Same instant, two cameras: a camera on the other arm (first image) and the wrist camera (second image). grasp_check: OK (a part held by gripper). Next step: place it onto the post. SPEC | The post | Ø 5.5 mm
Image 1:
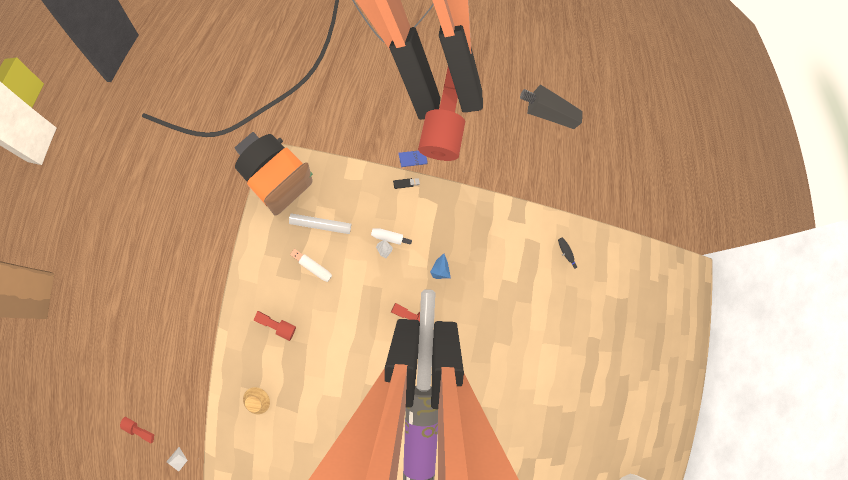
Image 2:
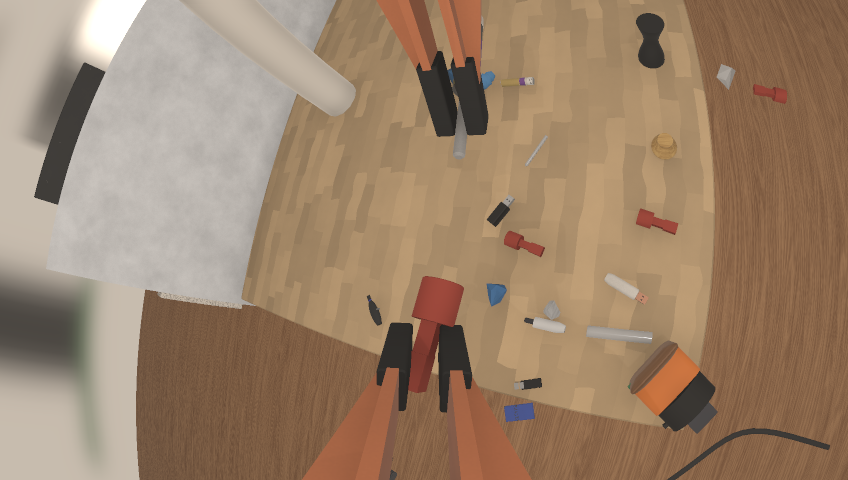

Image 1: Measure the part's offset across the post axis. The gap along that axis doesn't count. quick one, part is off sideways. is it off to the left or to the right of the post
to the right
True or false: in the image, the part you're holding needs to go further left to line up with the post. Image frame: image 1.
True
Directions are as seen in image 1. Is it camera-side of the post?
No.
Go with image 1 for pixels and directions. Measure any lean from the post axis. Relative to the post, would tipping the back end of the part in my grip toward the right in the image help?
No
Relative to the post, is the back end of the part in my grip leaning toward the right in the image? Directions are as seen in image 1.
Yes
